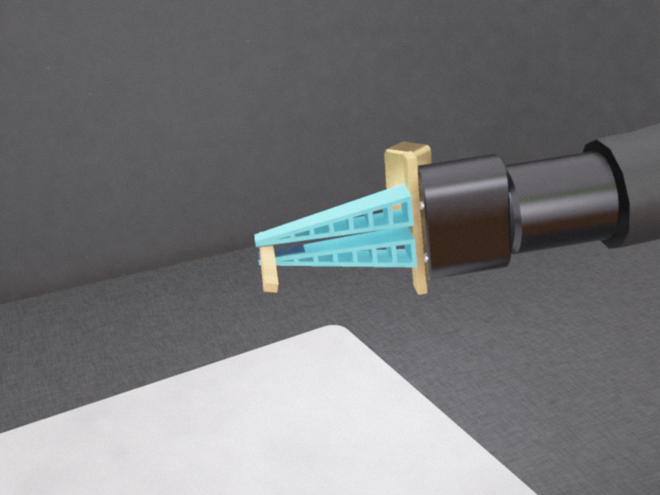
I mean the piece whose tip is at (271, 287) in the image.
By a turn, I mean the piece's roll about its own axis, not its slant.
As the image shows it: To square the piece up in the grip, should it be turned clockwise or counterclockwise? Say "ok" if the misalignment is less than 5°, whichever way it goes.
Counterclockwise
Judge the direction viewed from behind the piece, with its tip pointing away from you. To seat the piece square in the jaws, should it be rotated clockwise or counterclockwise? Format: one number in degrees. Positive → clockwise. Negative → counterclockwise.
15
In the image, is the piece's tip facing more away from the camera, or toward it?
Toward
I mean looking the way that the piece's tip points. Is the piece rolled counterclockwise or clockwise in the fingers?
Counterclockwise
